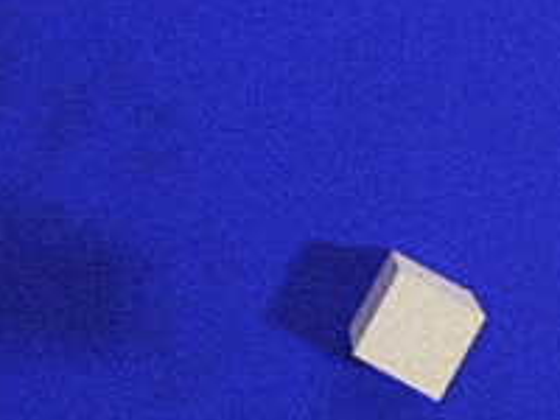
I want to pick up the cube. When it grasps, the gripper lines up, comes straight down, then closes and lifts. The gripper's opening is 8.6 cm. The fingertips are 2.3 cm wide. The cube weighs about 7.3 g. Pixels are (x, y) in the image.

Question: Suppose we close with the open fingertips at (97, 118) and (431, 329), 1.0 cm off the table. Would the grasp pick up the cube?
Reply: No.
